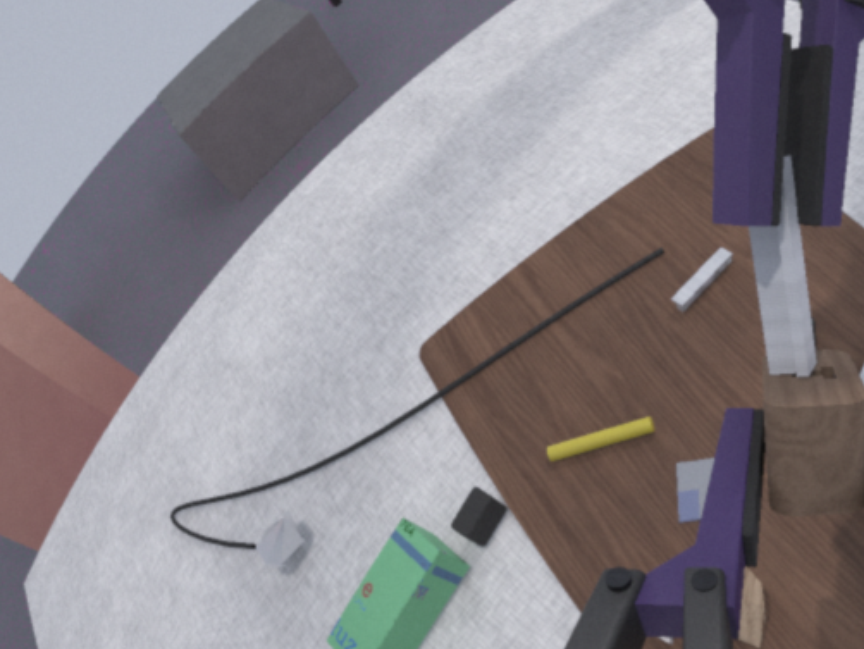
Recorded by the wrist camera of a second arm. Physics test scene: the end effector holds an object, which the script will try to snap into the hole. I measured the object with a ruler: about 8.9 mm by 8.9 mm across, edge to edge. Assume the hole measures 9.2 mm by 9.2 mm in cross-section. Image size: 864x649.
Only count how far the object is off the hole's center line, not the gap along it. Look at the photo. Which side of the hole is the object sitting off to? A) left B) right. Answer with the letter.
A

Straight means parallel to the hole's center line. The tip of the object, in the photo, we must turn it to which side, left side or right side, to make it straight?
left

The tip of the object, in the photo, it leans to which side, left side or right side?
right
